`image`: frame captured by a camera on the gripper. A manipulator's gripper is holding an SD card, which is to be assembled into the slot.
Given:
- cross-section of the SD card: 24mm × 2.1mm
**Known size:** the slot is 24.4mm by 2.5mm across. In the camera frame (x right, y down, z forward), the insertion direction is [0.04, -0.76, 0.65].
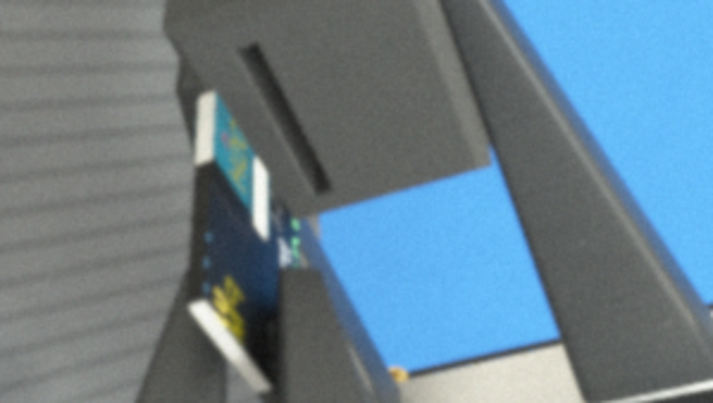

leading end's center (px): (251, 163)
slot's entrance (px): (287, 125)
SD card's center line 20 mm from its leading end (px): (249, 285)
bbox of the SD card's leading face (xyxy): [198, 90, 298, 228]
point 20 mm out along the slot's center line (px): (285, 247)
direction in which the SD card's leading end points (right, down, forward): [0.02, -0.75, 0.66]
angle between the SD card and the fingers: 0 deg
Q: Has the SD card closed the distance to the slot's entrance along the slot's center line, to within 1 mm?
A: yes
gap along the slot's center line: 0.5 mm
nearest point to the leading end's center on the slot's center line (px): (287, 128)
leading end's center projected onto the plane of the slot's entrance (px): (251, 160)
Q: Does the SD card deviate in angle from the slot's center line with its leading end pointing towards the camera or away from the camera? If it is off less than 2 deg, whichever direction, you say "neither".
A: neither
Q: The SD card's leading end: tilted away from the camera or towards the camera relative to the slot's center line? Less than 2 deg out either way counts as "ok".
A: ok
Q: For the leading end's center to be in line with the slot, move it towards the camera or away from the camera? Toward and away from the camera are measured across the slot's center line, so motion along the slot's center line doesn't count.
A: towards
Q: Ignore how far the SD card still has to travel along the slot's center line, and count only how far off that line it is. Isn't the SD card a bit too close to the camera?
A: No
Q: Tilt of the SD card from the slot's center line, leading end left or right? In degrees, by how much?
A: 1 deg left
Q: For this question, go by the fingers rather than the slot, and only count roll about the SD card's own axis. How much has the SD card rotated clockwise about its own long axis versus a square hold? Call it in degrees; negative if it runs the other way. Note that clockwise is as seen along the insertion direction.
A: -26
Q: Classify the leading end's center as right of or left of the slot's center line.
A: left
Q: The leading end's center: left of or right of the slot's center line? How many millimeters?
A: 4.2 mm left
